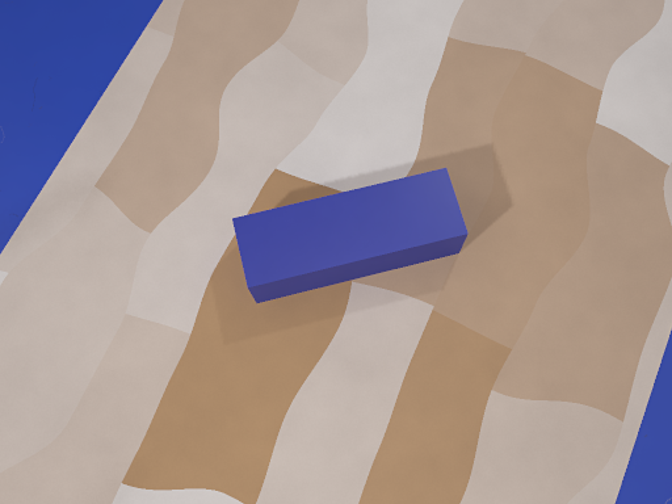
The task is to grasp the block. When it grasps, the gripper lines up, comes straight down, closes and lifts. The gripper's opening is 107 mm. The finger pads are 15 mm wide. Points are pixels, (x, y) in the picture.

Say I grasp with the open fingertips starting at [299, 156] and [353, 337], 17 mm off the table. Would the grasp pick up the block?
Yes
